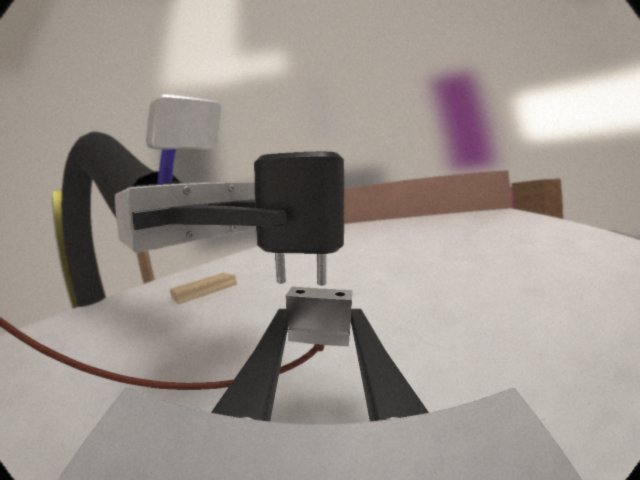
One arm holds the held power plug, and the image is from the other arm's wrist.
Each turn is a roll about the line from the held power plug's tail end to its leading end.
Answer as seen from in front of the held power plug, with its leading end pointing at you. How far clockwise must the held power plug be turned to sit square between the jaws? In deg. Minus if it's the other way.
-27

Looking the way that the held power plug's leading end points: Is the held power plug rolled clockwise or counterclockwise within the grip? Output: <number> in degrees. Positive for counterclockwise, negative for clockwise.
27

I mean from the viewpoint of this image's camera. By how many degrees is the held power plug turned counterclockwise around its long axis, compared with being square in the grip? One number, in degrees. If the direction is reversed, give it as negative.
27

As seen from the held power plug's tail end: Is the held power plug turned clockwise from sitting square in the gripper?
no
